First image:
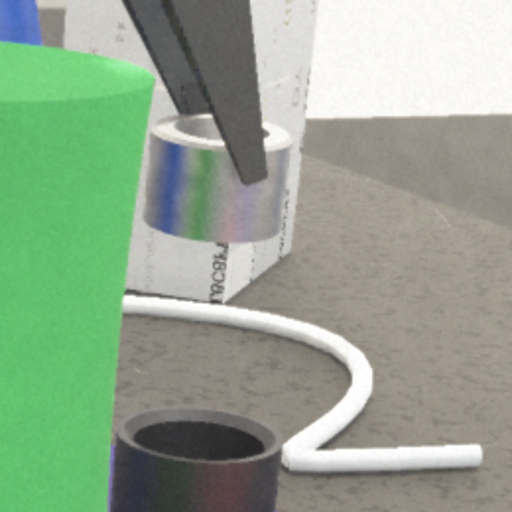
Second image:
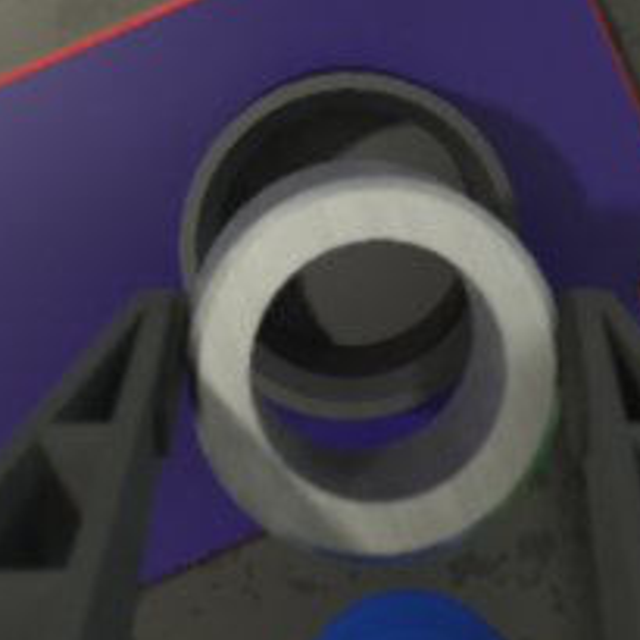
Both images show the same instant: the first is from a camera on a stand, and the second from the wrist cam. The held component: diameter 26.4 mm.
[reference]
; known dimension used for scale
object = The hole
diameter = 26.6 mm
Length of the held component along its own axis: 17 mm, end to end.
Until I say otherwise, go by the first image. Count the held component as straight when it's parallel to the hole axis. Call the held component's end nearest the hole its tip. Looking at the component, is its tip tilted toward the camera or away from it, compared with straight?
away
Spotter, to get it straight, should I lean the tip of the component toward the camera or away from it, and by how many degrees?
Toward the camera, 3.3°
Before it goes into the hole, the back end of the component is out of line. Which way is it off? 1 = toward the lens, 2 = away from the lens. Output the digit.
1
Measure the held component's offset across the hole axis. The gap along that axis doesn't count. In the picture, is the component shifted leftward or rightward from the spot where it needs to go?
It's shifted leftward.
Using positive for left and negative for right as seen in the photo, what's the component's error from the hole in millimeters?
+1.5 mm
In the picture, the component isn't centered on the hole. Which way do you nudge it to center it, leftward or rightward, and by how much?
Rightward, 1.5 mm
